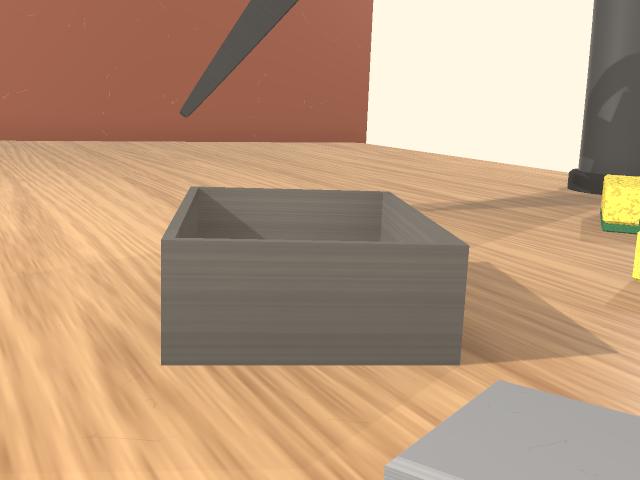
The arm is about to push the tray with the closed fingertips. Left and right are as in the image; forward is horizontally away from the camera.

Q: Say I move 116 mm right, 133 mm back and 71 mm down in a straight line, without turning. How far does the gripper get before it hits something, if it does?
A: About 147 mm
